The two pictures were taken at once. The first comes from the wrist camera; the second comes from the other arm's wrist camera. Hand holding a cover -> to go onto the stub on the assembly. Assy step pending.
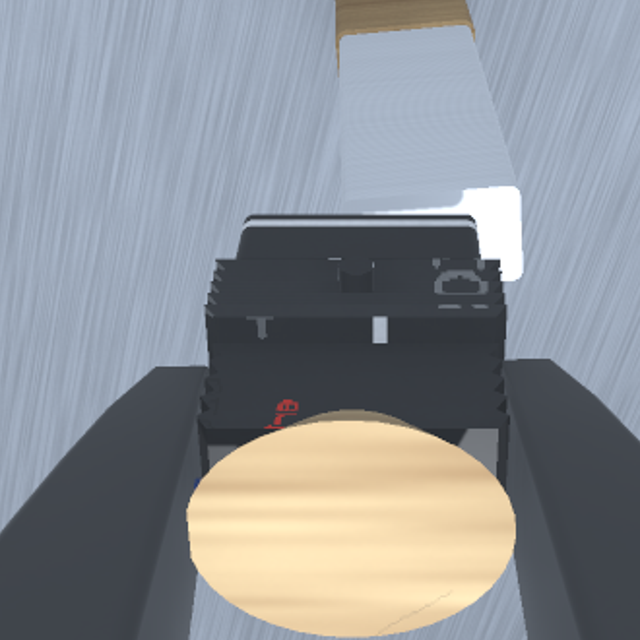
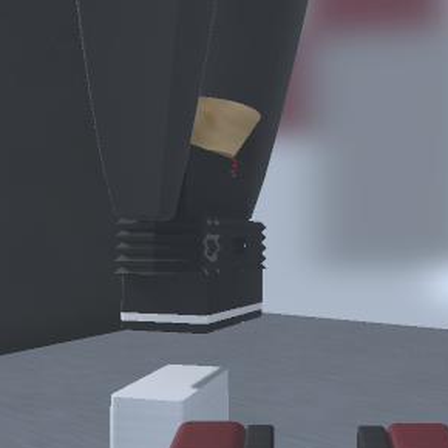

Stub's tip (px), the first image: [433, 241]
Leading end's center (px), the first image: [360, 281]
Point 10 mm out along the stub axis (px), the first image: [439, 279]
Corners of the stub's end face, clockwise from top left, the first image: [340, 200], [519, 184], [523, 279], [350, 295]
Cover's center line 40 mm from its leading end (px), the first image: [352, 493]
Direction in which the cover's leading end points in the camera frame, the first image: [0.00, -0.47, 0.89]
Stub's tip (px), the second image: [174, 380]
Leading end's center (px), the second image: [197, 322]
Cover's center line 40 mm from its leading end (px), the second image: [200, 139]
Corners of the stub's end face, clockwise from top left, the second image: [107, 396], [168, 364], [230, 367], [181, 401]
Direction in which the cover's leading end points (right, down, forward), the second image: [0.00, 0.99, -0.11]
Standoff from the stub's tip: 10 mm
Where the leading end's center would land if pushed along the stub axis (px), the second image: [197, 368]
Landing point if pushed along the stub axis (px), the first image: [359, 244]
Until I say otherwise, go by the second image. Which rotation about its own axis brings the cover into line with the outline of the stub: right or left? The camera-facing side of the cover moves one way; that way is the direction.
Right
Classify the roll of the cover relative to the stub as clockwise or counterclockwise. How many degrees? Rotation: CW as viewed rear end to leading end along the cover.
Clockwise, 5°
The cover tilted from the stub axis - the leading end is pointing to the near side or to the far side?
Near side
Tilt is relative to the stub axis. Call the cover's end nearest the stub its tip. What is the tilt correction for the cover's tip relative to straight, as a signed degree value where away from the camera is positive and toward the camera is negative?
+2°
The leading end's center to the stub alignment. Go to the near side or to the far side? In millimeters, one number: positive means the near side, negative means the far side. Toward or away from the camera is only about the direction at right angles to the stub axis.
9
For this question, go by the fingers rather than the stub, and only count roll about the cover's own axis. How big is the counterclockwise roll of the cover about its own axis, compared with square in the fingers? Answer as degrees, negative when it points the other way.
0
